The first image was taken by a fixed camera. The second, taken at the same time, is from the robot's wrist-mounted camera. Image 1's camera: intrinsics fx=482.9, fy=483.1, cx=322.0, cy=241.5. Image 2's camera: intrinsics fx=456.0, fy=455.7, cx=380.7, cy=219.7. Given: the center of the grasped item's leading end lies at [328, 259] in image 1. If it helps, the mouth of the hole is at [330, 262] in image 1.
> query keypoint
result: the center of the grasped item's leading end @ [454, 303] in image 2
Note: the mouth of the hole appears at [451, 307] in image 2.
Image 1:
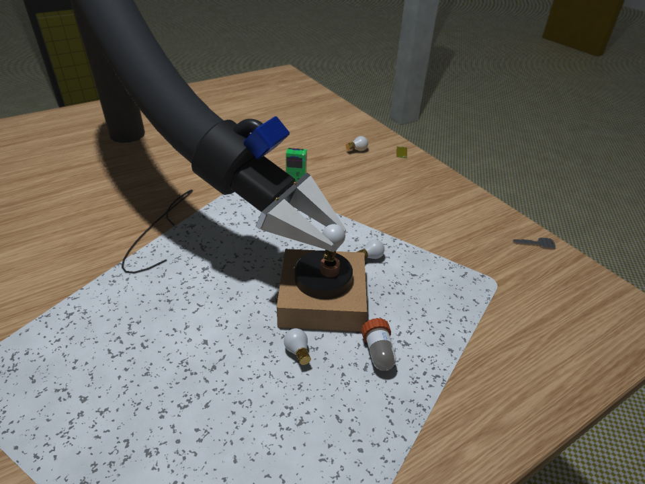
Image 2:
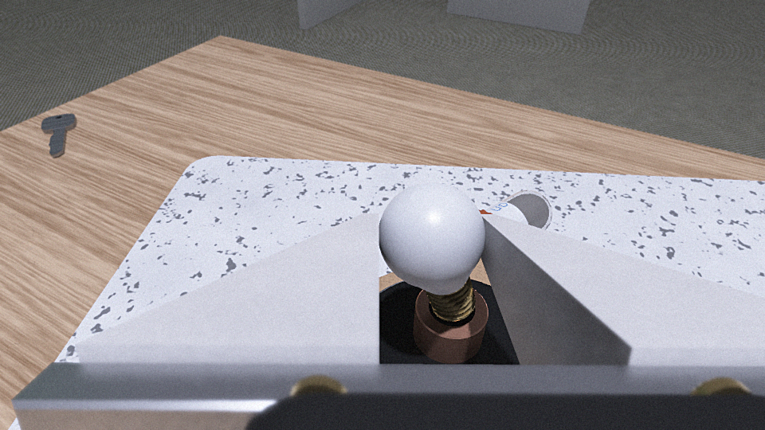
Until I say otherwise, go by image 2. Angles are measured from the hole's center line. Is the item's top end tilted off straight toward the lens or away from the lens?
Toward the lens, 6 degrees.
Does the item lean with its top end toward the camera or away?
toward
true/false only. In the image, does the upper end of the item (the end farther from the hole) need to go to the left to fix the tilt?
false
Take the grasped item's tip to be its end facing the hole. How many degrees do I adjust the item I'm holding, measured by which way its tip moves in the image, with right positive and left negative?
-17°
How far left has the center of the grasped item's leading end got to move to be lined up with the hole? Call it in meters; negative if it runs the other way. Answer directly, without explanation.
0.0004
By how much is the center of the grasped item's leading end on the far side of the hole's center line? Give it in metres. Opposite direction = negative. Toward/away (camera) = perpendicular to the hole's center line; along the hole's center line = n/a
-0.0019
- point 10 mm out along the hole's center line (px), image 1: [330, 255]
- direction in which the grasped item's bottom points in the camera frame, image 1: [-0.17, 0.90, 0.39]
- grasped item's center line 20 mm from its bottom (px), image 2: [437, 254]
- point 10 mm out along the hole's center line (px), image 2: [456, 283]
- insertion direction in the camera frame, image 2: [-0.01, 0.75, 0.66]
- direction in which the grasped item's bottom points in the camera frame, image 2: [0.30, 0.71, 0.64]
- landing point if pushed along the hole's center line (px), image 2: [452, 313]
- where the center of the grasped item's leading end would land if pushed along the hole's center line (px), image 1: [328, 261]
